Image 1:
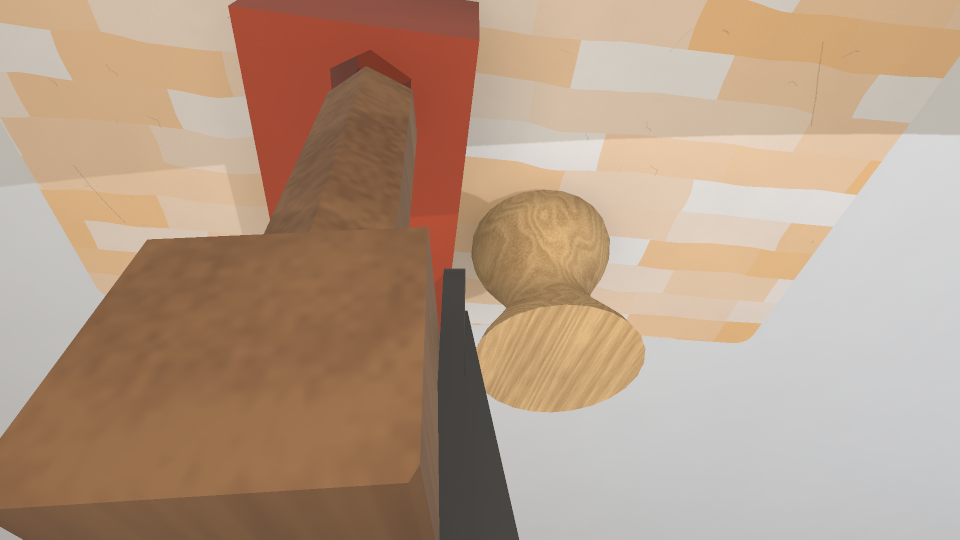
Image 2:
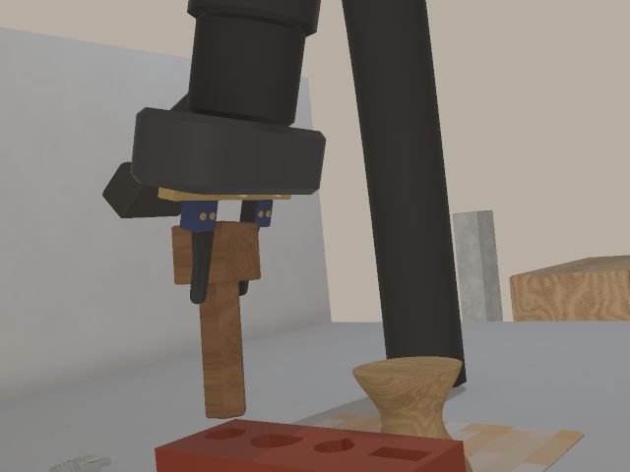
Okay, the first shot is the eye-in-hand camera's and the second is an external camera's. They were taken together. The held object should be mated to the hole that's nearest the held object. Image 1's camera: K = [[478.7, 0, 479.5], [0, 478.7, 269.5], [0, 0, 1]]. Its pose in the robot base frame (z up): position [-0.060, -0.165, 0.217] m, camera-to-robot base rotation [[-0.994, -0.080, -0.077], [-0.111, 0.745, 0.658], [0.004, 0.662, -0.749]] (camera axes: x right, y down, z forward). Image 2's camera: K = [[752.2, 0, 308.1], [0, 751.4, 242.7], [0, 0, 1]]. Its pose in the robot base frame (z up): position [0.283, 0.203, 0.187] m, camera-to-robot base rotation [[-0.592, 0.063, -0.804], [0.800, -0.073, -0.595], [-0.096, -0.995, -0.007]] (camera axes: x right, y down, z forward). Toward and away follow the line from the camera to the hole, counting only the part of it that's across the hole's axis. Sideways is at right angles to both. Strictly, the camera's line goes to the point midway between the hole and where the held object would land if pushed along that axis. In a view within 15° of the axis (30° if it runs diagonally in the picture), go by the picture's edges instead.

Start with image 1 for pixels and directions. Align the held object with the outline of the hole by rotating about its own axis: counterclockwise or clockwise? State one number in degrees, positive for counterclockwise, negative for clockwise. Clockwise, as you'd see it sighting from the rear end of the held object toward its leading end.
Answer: -8

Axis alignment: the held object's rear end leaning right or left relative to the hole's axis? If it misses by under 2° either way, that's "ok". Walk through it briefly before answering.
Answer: Leading end at (374, 112)
50 mm back along its center line: (348, 216)
If it were straight, that would be at (334, 215)
The difference has a component of 13.3 px right
At about 5.2 px/mm, that's 13.3 / 5.2 = 2.6 mm
Its rear end leans asin(2.6 / 50) = 3° that way, so its leading end points left
So: right
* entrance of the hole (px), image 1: (371, 96)
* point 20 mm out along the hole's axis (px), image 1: (358, 126)
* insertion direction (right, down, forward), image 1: [0.00, -0.66, 0.75]
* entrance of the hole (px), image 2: (224, 433)
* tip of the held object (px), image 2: (226, 415)
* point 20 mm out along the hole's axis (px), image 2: (221, 399)
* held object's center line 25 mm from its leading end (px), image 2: (223, 372)
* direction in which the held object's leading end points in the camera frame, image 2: [0.06, 1.00, -0.04]
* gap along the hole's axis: 10.4 mm
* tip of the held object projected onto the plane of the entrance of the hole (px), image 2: (228, 432)
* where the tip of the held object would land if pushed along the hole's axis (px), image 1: (380, 97)

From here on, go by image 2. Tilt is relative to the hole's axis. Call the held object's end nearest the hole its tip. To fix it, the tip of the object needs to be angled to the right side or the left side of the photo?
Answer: It needs to be angled to the right side.

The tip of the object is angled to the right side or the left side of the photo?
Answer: It is angled to the left side.
